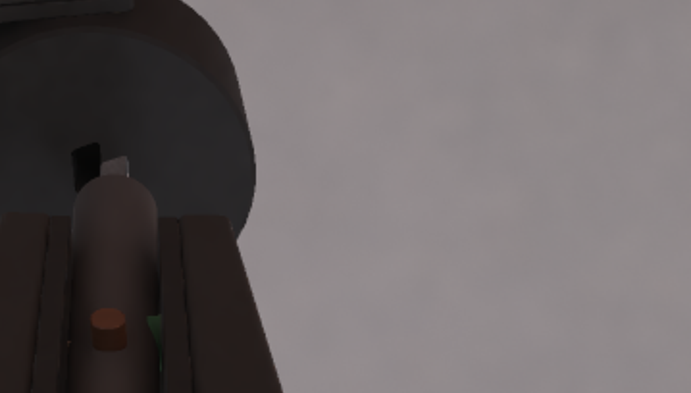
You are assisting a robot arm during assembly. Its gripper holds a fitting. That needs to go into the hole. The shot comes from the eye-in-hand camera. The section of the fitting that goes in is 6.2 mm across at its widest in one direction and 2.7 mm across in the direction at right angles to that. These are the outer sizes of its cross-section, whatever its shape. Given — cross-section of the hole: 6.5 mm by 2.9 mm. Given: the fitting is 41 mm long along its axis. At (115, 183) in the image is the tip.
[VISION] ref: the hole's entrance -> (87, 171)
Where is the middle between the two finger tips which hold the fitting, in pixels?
(115, 293)

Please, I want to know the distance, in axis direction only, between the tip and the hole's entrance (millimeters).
2.8 mm

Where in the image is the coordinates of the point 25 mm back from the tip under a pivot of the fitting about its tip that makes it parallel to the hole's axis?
(113, 342)

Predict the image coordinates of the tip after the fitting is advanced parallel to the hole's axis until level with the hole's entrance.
(115, 169)

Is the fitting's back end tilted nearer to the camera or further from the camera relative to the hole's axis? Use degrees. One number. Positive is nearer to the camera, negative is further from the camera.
0

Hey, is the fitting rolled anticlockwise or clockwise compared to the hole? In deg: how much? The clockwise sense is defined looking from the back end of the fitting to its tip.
0 degrees
